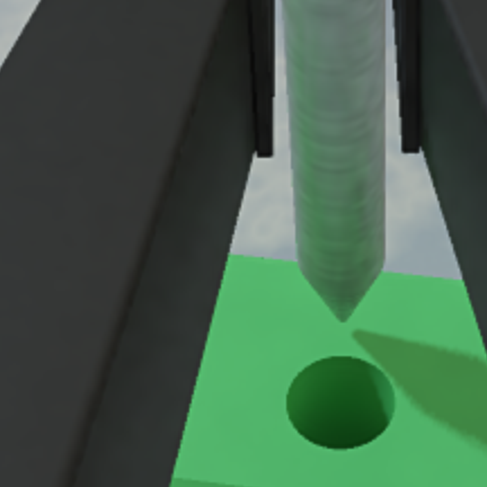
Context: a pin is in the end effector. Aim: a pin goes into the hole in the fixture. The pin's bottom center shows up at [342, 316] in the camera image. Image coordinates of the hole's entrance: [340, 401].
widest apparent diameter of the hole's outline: 109 px
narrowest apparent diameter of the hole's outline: 93 px
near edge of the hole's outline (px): [342, 449]
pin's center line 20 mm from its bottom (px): [337, 152]
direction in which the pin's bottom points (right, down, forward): [0.03, 0.65, 0.76]
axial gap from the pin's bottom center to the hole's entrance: 1 mm
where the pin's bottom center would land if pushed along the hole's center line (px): [343, 328]
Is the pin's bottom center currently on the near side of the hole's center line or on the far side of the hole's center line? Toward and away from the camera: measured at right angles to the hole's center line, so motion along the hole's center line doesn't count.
far side
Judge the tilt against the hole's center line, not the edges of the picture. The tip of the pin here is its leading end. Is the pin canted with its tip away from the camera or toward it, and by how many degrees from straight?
Tip away from the camera, 9°
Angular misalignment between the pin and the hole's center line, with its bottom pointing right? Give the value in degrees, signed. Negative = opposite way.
0
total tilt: 9°
